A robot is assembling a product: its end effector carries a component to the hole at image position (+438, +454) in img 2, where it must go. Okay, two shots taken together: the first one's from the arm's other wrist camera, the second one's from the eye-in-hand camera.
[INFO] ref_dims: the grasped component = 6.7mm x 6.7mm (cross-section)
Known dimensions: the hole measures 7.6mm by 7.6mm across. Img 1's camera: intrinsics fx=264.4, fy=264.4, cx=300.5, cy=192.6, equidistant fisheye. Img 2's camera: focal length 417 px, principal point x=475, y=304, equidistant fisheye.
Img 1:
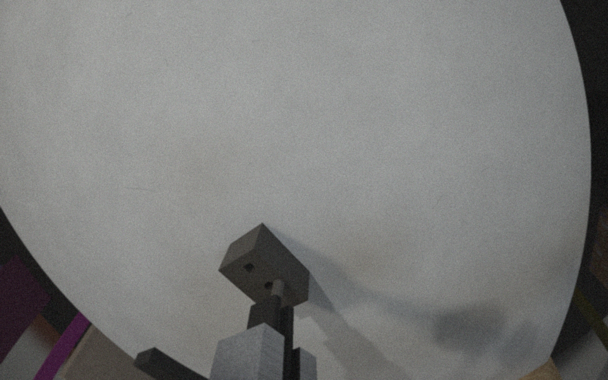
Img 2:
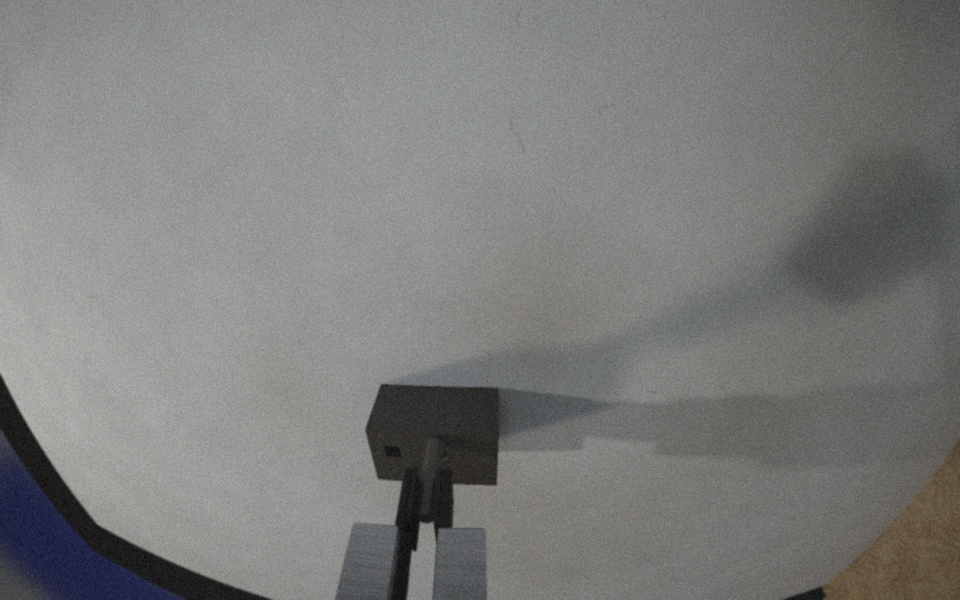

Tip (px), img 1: x=279, y=282
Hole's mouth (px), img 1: x=270, y=286
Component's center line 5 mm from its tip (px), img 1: x=277, y=288
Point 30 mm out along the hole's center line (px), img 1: x=262, y=322
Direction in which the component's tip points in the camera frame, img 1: [0.06, -0.44, 0.90]
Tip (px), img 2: x=435, y=443
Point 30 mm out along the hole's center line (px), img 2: x=430, y=514
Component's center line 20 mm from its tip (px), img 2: x=430, y=482
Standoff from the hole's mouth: 1.2 mm
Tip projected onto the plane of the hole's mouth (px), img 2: x=436, y=441
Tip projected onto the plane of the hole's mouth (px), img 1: x=279, y=281
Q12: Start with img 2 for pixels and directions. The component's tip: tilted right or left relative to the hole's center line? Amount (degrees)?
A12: Left, 0.6 degrees
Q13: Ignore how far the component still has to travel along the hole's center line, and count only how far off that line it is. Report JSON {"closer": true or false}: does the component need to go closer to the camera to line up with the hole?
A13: {"closer": false}
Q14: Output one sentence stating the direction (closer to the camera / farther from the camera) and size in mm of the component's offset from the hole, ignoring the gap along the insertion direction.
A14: The component is 7.9 mm closer to the camera.
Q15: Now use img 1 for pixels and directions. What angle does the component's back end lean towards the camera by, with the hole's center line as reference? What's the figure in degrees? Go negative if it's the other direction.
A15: -1.0
